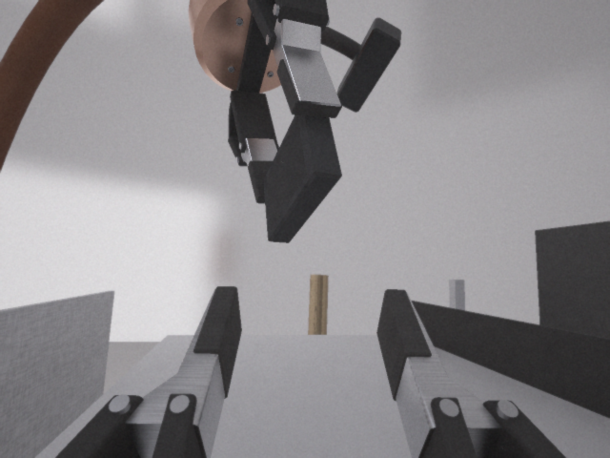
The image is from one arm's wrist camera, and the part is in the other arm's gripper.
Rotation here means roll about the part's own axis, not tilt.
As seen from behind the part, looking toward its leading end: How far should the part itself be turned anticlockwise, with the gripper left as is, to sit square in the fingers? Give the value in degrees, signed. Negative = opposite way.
-3
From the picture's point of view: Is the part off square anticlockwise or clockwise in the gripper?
Clockwise
